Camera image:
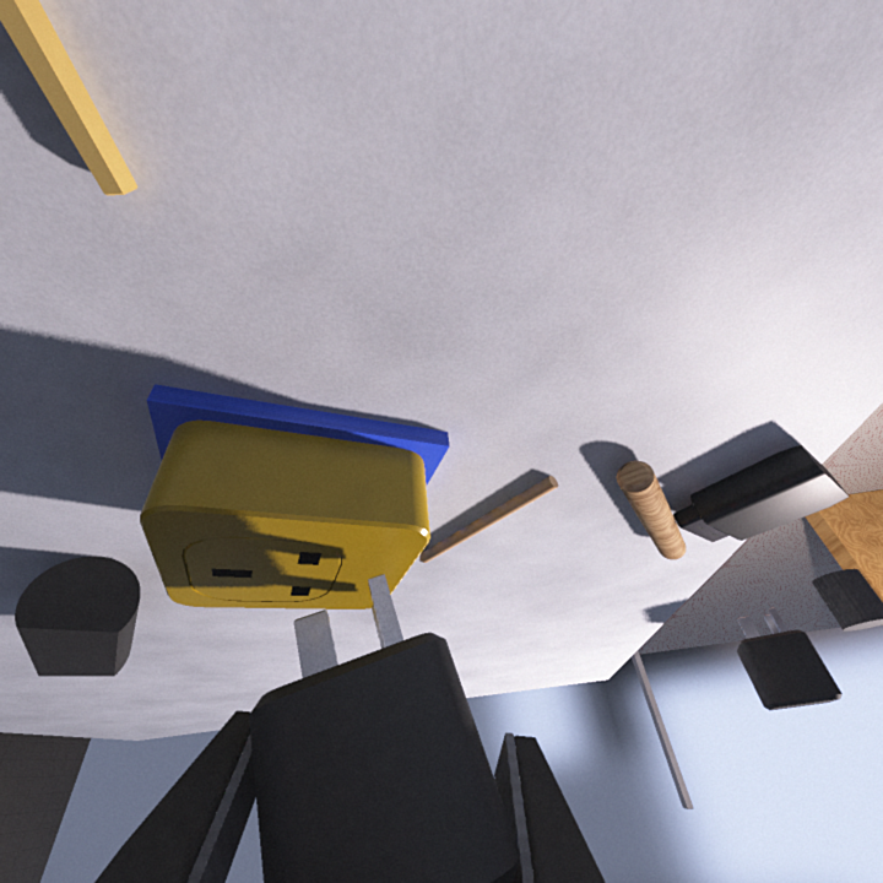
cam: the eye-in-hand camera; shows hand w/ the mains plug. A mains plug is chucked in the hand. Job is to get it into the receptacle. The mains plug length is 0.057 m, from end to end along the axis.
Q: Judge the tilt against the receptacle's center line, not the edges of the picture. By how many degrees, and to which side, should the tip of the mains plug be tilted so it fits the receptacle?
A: 15° to the right
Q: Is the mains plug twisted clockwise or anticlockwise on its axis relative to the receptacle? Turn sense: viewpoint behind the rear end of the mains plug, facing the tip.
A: anticlockwise
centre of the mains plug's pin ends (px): [341, 606]
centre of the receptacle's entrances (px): [265, 574]
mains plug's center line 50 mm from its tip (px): [398, 862]
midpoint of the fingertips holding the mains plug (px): [385, 742]
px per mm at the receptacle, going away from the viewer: 1.5
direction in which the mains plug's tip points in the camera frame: [-0.35, -0.77, 0.54]
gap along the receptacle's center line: 0.7 cm
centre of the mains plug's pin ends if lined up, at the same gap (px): [260, 603]
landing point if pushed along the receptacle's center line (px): [342, 578]
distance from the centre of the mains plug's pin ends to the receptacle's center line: 1.9 cm
